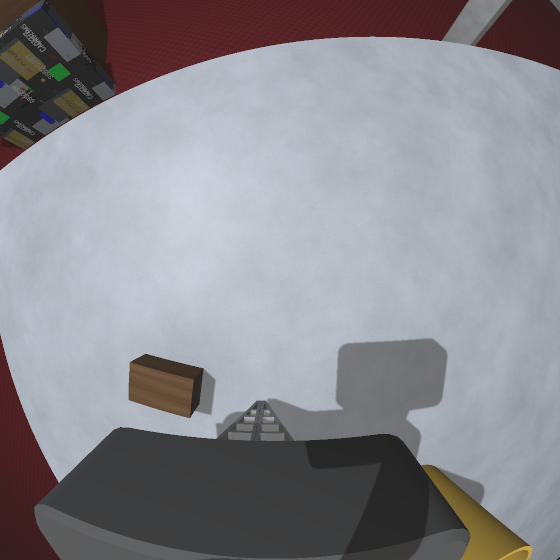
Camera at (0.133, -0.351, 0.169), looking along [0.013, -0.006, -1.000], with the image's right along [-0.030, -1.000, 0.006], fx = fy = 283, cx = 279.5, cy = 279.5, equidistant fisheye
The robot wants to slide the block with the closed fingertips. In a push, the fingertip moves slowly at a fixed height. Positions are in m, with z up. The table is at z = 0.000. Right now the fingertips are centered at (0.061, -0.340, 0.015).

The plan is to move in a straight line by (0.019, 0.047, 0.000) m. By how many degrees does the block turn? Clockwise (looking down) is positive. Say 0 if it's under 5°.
-16

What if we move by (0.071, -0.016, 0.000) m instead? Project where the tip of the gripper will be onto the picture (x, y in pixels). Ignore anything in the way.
(285, 286)
